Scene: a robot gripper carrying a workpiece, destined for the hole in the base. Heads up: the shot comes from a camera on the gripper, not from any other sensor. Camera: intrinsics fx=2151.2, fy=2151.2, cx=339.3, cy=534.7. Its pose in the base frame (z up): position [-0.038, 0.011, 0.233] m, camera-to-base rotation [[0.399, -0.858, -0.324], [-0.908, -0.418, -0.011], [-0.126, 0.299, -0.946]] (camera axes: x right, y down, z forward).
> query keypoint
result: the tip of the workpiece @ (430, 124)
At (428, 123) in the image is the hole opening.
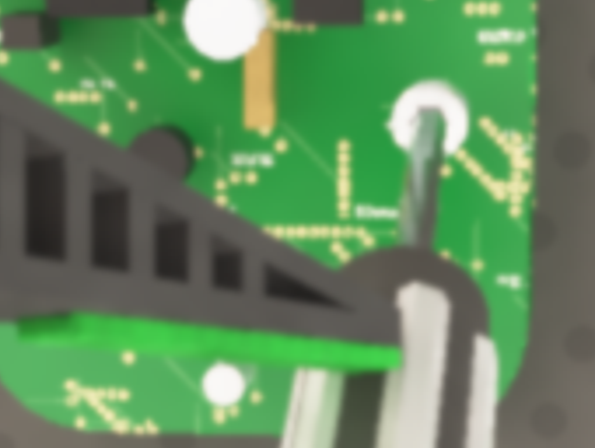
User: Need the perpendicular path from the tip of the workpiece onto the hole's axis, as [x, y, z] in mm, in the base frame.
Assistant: [-0.4, 0.3, 0.0]
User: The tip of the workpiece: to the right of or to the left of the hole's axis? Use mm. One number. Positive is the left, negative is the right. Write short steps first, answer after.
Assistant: Tip at (430, 124), hole at (428, 123)
Gap along the axis ≈ 3.5 mm
Pushed straight in, it lands at (433, 120)
Its miss has a component of 4.3 px to the right
Scale that way ≈ 9.95 px/mm
Offset = 4.3 / 9.95 = 0.4 mm
=> -0.4
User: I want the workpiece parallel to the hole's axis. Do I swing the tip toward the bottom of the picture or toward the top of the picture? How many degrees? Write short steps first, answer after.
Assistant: Tip at (430, 124)
50 mm back along its center line: (389, 418)
If it were straight, that would be at (373, 202)
The difference has a component of 223.8 px toward the bottom of the picture
At about 12.53 px/mm, that's 223.8 / 12.53 = 17.9 mm
Its rear end leans asin(17.9 / 50) = 21° that way, so its tip points toward the top of the picture
=> 21° down
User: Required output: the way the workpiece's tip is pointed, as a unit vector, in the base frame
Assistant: [0.32, 0.16, -0.93]
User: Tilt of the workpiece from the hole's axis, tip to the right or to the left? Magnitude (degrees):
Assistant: 1° left
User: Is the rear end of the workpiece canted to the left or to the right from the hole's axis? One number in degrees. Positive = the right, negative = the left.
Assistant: 1
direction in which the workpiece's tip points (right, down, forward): [0.10, -0.62, 0.78]
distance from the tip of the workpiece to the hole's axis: 0.5 mm
